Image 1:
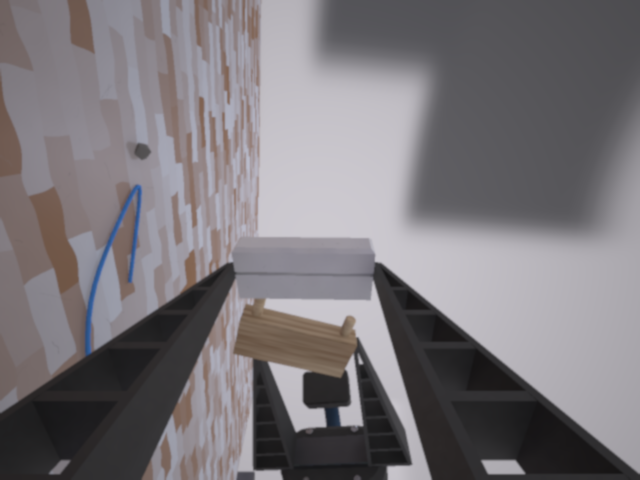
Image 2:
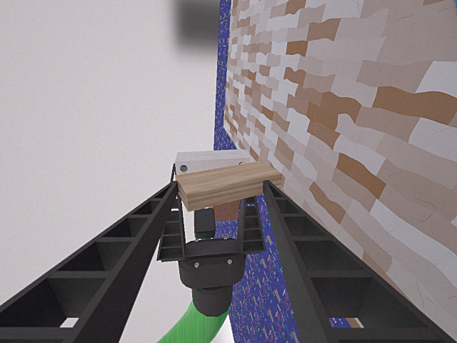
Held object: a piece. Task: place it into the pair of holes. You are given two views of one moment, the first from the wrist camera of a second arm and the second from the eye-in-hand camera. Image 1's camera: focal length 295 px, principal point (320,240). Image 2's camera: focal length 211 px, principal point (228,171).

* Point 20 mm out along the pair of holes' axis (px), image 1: (306,322)
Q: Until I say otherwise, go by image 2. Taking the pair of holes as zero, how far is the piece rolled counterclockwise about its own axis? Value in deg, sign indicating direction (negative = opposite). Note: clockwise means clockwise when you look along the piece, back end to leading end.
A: 0
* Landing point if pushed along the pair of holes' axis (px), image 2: (213,163)
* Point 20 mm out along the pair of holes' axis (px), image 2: (215,177)
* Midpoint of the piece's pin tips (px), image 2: (214,169)
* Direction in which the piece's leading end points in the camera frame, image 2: [-0.41, -0.33, 0.85]
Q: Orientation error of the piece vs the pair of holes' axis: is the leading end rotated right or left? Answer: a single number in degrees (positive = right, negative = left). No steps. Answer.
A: -16
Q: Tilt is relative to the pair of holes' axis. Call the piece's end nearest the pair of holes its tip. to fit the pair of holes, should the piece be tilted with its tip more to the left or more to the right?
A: right
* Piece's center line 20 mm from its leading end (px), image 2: (225,179)
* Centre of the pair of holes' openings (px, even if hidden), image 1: (305,290)
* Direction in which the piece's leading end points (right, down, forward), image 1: [0.28, -0.83, -0.49]
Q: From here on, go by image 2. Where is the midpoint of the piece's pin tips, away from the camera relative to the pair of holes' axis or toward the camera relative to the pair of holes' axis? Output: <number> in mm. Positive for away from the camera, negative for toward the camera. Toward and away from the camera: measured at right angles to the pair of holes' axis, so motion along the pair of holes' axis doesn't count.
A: -3
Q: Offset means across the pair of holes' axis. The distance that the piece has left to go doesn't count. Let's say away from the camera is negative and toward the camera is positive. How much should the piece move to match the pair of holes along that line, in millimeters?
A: -3 mm
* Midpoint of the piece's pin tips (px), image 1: (306,307)
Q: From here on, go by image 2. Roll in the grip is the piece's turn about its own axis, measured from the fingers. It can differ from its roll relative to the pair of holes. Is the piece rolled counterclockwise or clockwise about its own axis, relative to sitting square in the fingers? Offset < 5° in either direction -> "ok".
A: ok
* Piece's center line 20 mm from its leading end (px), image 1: (297,335)
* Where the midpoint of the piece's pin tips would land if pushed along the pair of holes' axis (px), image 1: (306,286)
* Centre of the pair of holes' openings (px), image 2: (213,166)
